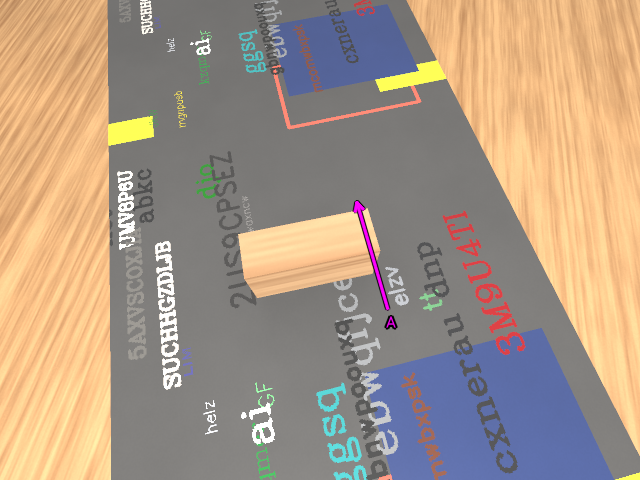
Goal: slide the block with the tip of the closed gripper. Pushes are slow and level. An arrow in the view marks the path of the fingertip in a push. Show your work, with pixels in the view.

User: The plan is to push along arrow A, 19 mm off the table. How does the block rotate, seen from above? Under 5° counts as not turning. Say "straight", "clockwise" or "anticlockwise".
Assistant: Center of mass: [309, 255]
Path: [387, 308] to [356, 202]
Looking along the push, its line passes 28 mm right of the center of mass.
Pushing on the right turns it counterclockwise.
Answer: anticlockwise
